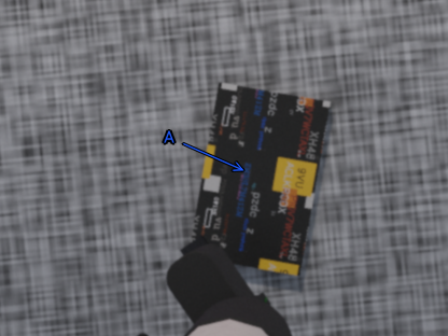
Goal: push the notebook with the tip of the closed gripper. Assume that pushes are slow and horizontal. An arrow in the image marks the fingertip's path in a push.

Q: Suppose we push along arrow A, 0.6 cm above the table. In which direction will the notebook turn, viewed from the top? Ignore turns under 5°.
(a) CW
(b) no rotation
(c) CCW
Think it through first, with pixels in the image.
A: The push goes from [183, 143] to [242, 169].
In the image, it goes mostly right.
The center of mass is at [259, 179].
The push's line passes through the center of mass.
Pushing right, through the center of mass, slides it with almost no turn.
Answer: b
